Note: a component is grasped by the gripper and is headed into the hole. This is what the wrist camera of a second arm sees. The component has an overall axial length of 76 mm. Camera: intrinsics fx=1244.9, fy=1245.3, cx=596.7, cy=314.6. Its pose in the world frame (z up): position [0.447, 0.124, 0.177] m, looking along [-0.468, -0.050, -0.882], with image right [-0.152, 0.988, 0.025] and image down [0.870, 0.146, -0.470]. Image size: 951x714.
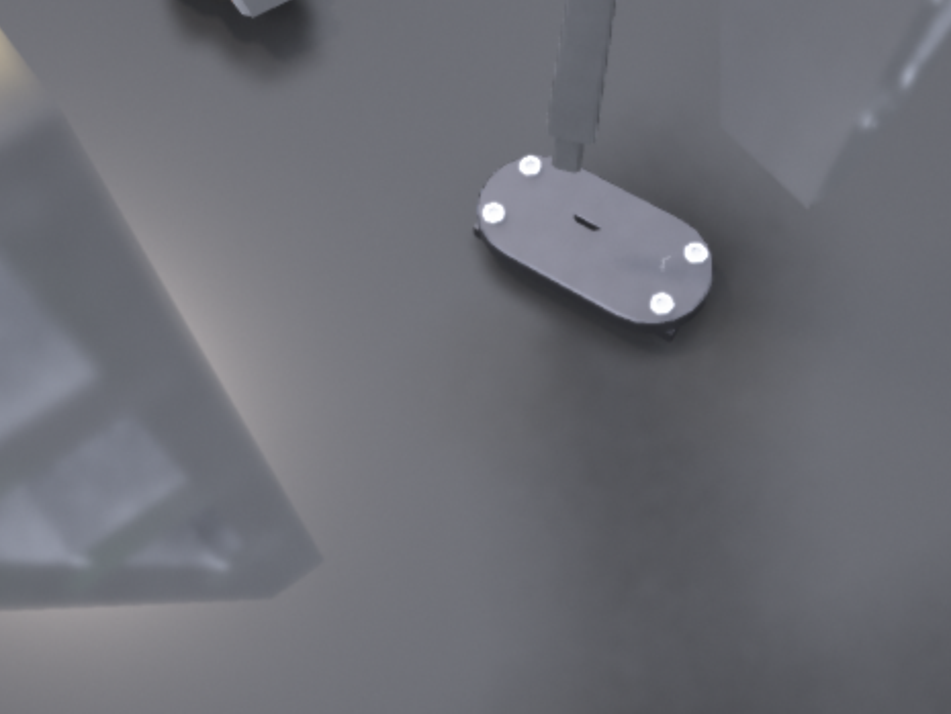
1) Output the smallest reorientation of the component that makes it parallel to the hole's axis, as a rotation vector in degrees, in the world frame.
[4, 17, 0]

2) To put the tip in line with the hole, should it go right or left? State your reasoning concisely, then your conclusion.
Tip at (565, 169), hole at (586, 223)
Gap along the axis ≈ 18.2 mm
Pushed straight in, it lands at (565, 227)
Its miss has a component of 21.3 px left
Scale that way ≈ 5.55 px/mm
Offset = 21.3 / 5.55 = 3.8 mm
Final answer: Right

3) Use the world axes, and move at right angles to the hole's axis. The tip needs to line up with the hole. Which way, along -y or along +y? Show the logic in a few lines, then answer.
Move right ≈ 3.8 mm, along [-0.15, 0.99, 0.00]
Move to the far side ≈ 1.0 mm, along [-0.99, -0.15, 0.00]
y: 3.8 × 0.99 + 1.0 × -0.15 = 3.6 mm
Final answer: +y

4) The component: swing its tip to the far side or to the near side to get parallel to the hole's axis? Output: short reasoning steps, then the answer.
Tip at (565, 169)
30 mm back along its center line: (588, 14)
If it were straight, that would be at (565, 51)
The difference has a component of 43.1 px to the far side
At about 5.25 px/mm, that's 43.1 / 5.25 = 8.2 mm
Its rear end leans asin(8.2 / 30) = 16° that way, so its tip points to the near side
Final answer: Far side

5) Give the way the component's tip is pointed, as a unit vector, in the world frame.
[0.29, -0.07, -0.96]

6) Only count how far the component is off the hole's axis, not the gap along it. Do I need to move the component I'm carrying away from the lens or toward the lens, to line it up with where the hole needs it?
I need to move it away from the lens.

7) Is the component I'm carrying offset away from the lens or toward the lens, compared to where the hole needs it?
It's offset toward the lens.

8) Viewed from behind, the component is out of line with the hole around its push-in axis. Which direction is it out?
Counterclockwise

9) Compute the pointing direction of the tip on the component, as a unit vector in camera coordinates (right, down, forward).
[-0.14, 0.69, 0.71]

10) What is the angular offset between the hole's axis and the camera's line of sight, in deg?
32 deg

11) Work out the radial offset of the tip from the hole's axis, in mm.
4.0 mm
